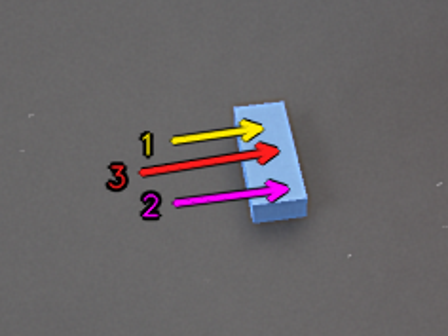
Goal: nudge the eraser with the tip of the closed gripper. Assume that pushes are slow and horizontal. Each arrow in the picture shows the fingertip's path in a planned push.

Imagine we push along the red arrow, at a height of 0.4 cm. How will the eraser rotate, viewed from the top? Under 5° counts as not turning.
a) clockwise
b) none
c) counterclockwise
a
